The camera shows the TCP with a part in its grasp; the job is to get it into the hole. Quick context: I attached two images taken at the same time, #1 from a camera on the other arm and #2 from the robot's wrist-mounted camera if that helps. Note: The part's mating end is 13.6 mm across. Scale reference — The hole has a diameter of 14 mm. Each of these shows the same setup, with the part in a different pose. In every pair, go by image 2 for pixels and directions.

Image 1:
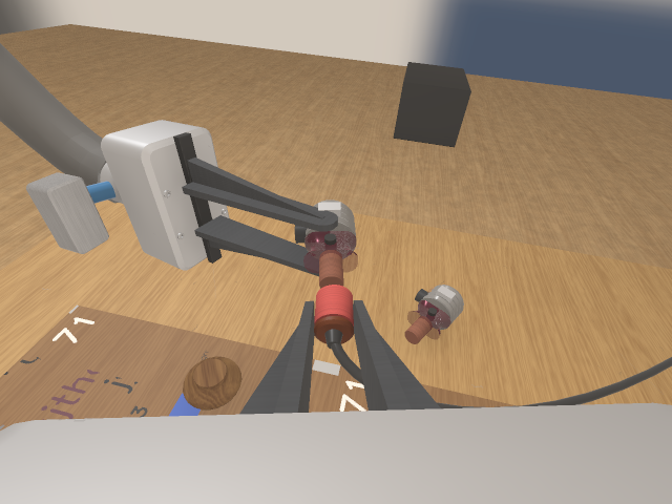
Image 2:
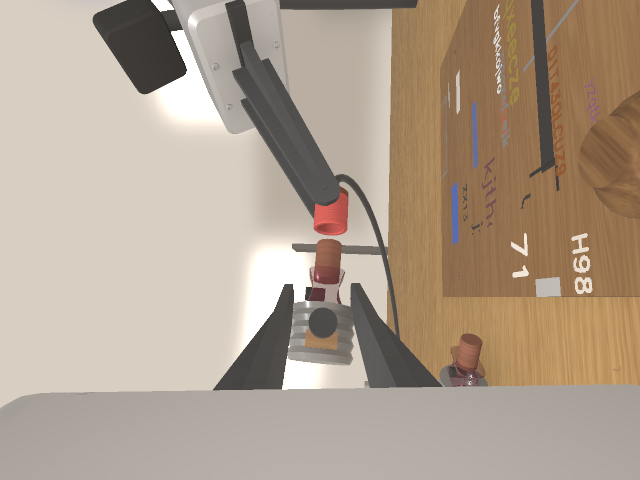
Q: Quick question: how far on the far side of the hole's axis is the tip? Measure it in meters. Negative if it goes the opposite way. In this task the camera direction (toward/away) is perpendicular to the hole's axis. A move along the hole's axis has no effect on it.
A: -0.002

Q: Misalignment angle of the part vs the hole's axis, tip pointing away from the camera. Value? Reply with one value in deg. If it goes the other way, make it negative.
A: 2

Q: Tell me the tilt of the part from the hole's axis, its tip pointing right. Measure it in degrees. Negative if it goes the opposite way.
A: 1

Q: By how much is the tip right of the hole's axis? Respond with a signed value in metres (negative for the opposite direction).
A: 0.000

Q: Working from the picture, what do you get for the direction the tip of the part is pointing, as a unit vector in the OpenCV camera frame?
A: [0.09, -0.92, 0.39]

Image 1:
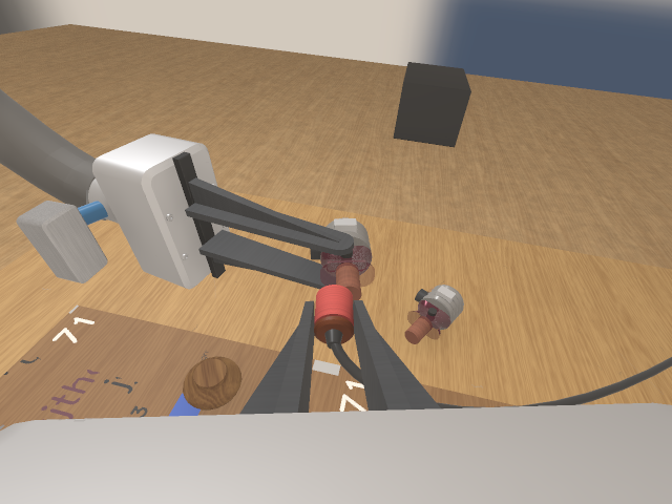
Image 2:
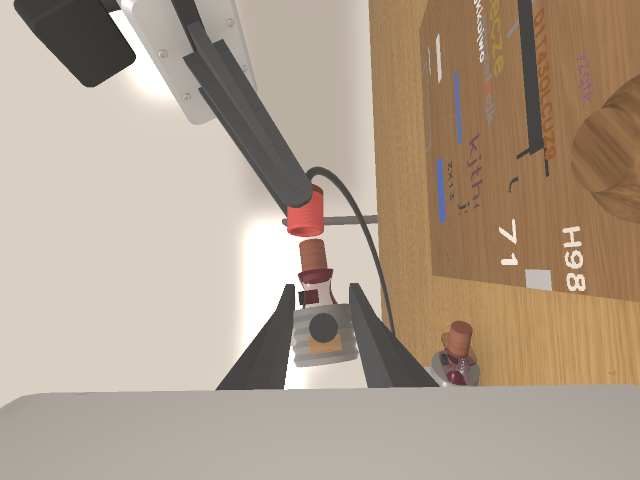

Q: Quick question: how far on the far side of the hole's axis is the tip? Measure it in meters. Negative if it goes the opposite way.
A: 0.008

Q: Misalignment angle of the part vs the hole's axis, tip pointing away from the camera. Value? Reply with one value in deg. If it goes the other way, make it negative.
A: 2

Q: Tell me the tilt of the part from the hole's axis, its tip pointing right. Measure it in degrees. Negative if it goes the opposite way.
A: -7

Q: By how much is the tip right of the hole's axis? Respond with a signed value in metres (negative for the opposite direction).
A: 0.003

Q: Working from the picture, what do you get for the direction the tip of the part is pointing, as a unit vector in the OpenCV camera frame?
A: [-0.13, -0.95, 0.30]

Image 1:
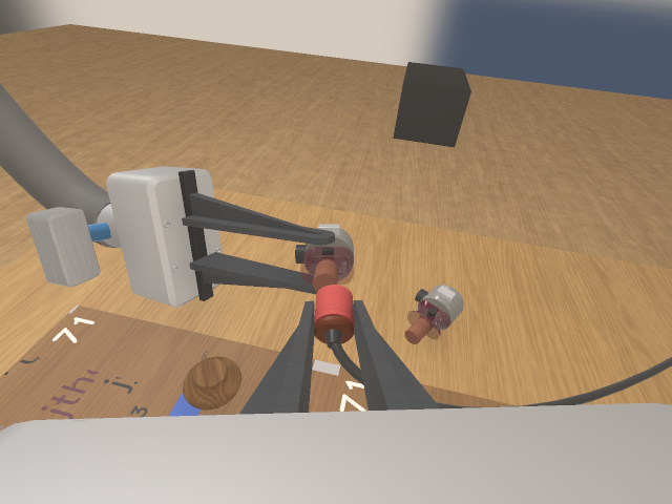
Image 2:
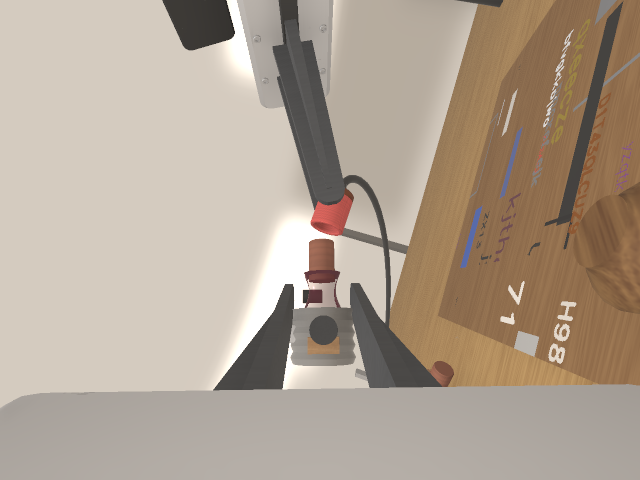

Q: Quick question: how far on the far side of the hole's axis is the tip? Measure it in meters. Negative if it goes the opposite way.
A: -0.005

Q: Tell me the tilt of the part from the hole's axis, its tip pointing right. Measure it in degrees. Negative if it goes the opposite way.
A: -19

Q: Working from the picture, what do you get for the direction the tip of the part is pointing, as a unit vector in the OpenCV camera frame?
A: [-0.01, -0.96, 0.27]
